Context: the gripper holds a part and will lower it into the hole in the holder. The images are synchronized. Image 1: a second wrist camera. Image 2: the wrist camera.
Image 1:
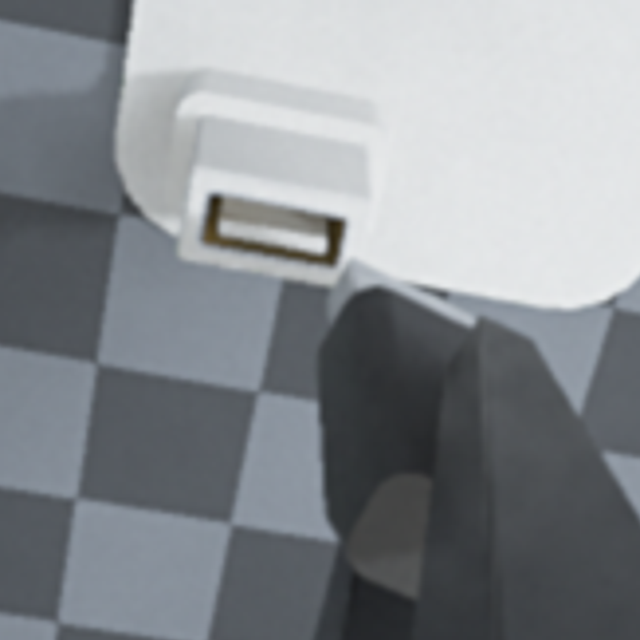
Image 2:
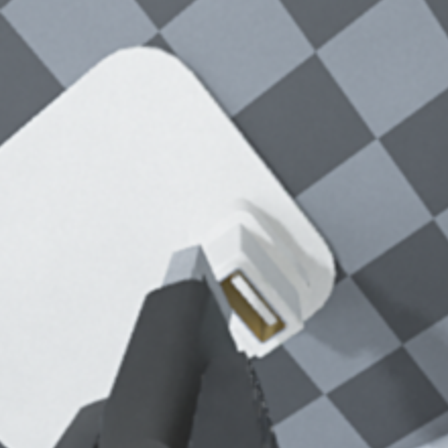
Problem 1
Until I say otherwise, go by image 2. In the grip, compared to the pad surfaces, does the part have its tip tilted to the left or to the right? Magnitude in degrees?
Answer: Right, 7°
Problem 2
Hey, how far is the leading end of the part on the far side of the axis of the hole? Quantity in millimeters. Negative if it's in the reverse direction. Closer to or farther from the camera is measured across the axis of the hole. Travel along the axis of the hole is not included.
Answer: -8.6
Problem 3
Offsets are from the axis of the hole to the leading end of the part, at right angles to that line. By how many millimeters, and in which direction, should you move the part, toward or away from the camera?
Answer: 8.6 mm away from the camera
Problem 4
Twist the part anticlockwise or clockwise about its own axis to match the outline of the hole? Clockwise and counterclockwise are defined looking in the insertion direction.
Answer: Anticlockwise
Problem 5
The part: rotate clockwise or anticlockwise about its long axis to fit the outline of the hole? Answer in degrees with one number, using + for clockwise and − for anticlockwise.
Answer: -16
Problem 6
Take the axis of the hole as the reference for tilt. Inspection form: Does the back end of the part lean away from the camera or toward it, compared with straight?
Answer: The back end leans 5° away from the camera.
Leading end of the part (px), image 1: (400, 307)
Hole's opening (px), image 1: (274, 231)
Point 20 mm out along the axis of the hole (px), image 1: (269, 337)
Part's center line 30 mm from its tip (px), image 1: (426, 457)
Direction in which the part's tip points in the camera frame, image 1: [-0.06, -0.44, 0.90]
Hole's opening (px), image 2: (250, 306)
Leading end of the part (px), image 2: (203, 283)
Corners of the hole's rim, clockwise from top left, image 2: (212, 286), (238, 267), (287, 326), (261, 343)
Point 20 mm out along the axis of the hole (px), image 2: (252, 369)
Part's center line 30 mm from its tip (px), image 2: (170, 407)
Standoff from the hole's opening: 10.8 mm
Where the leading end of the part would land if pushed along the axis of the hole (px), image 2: (205, 254)
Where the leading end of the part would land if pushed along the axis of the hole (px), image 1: (395, 252)
